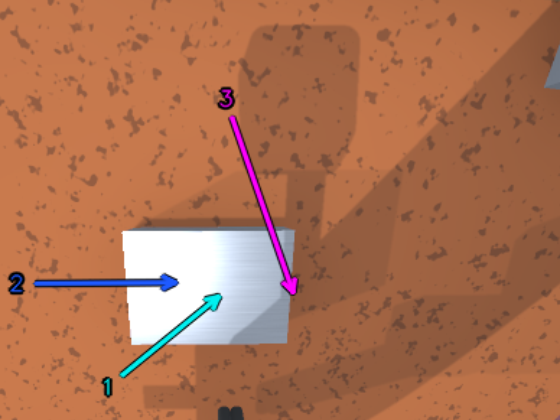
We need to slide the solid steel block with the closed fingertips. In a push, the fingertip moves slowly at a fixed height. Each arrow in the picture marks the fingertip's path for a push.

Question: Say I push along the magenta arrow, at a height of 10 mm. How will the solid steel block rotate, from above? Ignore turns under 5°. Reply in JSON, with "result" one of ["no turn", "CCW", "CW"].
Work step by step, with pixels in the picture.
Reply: The push goes from (232, 117) to (293, 292).
In the picture, it goes mostly down.
The center of mass is at (208, 284).
The push's line passes right of the center of mass.
Pushing down, right of the center of mass, turns it clockwise.
Answer: {"result": "CW"}
